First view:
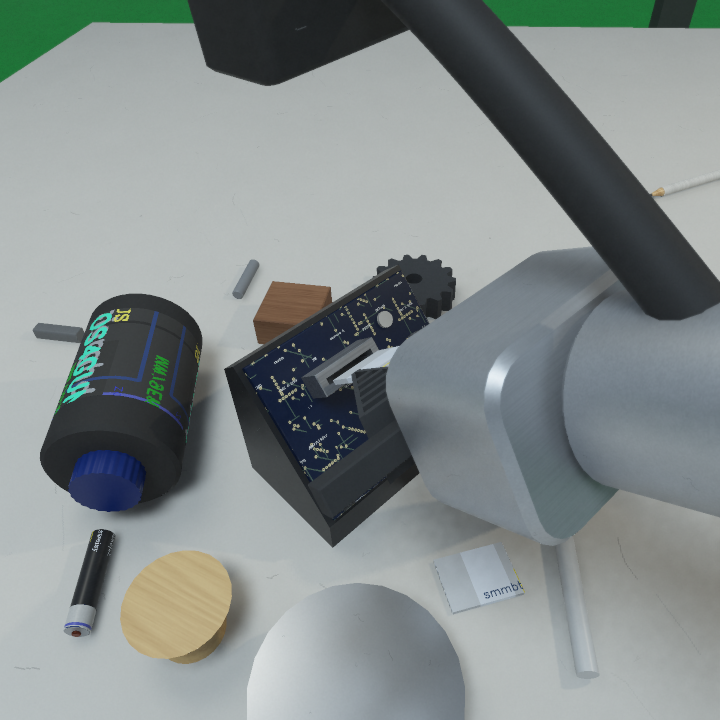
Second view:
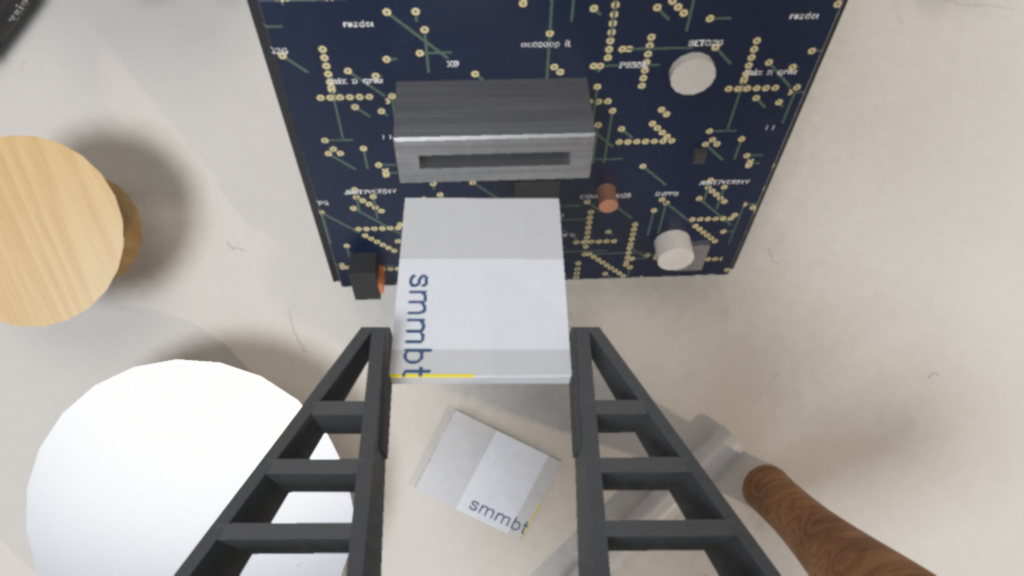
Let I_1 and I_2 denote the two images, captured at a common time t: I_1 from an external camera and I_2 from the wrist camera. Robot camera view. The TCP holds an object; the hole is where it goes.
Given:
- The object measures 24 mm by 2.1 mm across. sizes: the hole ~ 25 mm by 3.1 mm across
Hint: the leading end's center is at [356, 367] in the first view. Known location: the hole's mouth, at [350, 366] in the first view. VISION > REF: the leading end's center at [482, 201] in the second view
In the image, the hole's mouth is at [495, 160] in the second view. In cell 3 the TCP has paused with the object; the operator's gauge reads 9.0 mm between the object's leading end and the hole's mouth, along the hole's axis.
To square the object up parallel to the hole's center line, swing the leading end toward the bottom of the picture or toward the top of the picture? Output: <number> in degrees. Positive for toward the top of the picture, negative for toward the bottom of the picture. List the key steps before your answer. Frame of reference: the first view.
Leading end at [356, 367]
20 mm back along its center line: [380, 363]
If it were straight, that would be at [382, 363]
The difference has a component of 0.4 px toward the top of the picture
At about 2.67 px/mm, that's 0.4 / 2.67 = 0.1 mm
Its back end leans asin(0.1 / 20) = 0° that way
Final answer: 0
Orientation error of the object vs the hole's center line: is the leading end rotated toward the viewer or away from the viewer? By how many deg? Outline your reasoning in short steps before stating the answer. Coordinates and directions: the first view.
If it were straight, the object would be seen about 29° from end-on
It's seen about 27° from end-on
Its back end leans 29 - 27 = 2° toward the viewer, so its leading end points away from the viewer
Final answer: 2° away
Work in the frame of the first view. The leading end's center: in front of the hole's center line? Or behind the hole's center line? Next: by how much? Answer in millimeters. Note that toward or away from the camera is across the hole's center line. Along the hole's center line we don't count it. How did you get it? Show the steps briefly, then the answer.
The first view: leading end at [356, 367], hole at [350, 366]
The second view: leading end at [482, 201], hole at [495, 160]
Let g be the gap along the axis, d the offset away from the first view's camera, and s the offset downward in the first view
s ≈ 0.9 mm
In the first view it looks 2.4 mm out along the axis: 0.48 g + 0.88 d = 2.4
In the second view it looks 6.4 mm out along the axis: 0.71 g + 0.29 d + 0.64 s = 6.4
Solving: g = 9.1 mm, d = -2.2 mm
Final answer: 2.2 mm in front
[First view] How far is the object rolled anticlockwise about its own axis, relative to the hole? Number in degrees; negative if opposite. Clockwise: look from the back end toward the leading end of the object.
-1
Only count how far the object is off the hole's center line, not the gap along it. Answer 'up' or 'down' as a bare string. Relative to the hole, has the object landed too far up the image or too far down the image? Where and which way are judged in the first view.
down
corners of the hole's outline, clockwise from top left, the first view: [326, 378], [370, 348], [373, 354], [329, 385]
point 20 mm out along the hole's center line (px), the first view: [375, 362]
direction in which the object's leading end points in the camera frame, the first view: [-0.46, 0.09, 0.89]
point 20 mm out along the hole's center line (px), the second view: [500, 257]
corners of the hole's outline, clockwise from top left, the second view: [418, 155], [571, 151], [570, 164], [419, 168]
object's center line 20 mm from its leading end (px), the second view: [481, 306]
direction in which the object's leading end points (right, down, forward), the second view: [-0.02, -0.81, 0.59]
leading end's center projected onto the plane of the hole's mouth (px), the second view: [480, 160]
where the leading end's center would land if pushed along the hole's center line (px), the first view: [346, 369]
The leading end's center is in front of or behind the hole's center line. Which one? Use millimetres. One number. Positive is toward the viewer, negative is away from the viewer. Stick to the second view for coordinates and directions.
0.1
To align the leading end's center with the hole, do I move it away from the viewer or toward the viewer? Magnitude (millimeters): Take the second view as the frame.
0.1 mm away
